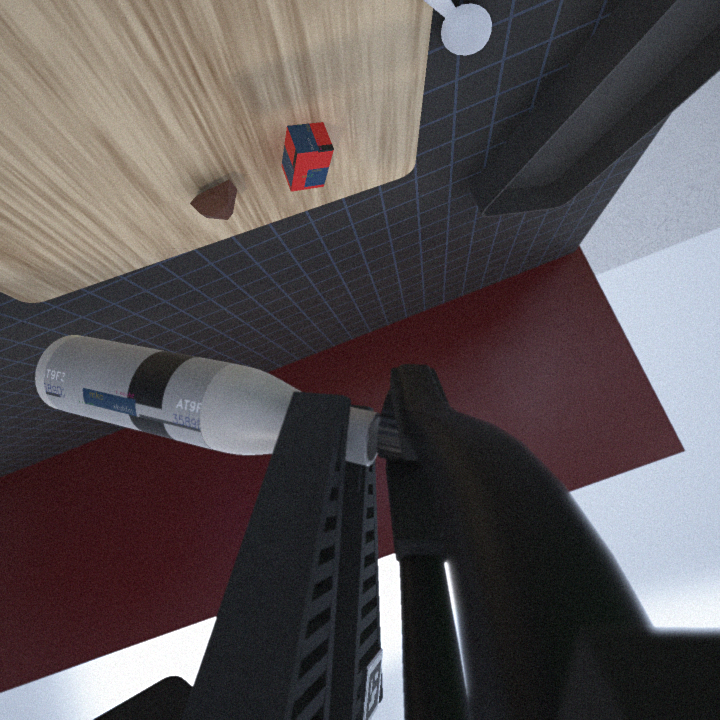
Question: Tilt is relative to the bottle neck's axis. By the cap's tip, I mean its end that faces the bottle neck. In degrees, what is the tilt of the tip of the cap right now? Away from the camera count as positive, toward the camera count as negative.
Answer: -4°
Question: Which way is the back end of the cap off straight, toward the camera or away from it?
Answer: Away from the camera, by 4°.
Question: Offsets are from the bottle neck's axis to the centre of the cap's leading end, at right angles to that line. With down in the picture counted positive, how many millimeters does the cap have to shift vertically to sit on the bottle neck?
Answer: 5 mm
